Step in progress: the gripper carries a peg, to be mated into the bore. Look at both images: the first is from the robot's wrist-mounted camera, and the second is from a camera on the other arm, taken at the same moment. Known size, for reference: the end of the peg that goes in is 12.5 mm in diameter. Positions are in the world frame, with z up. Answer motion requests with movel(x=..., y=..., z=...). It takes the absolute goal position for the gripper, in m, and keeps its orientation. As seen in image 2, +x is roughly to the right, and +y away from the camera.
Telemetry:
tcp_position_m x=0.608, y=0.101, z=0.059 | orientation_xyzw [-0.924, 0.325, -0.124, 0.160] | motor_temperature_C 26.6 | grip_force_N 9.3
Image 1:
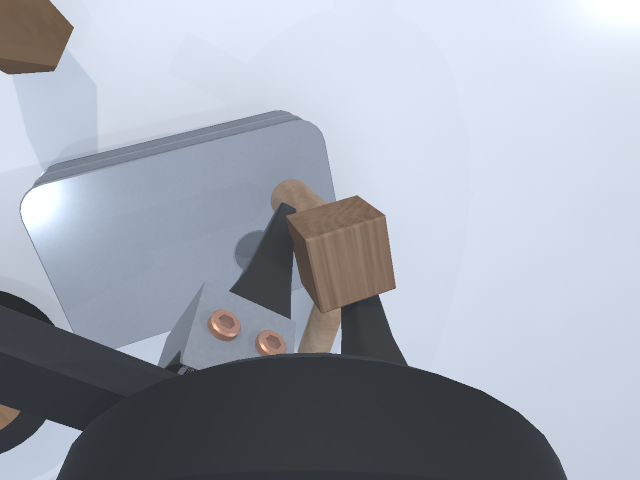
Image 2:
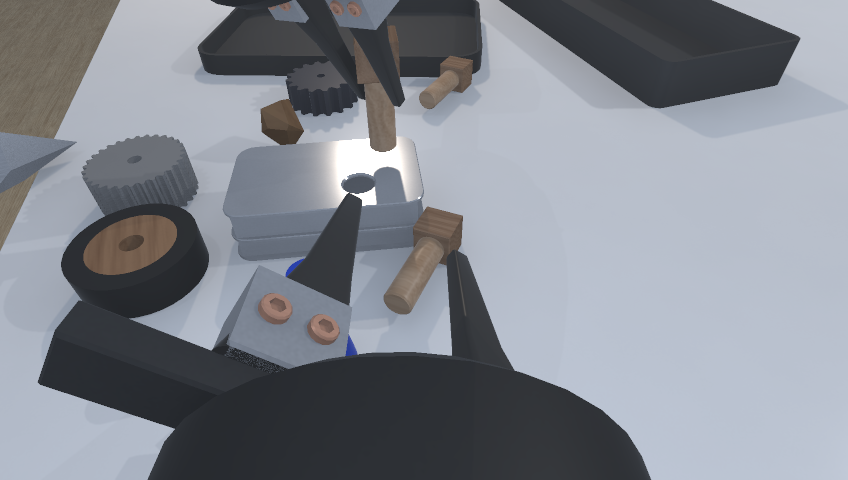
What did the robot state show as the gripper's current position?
x=0.608, y=0.101, z=0.059

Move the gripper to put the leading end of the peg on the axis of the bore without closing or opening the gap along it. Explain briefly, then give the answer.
Now at x=0.608, y=0.101, z=0.059
Move by x=-0.012, y=-0.018, z=0.000
x: 0.608 - 0.012 = 0.596
y: 0.101 - 0.018 = 0.083
z: 0.059 + 0.000 = 0.059
So: movel(x=0.596, y=0.083, z=0.059)

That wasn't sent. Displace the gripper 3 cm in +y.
movel(x=0.608, y=0.131, z=0.059)
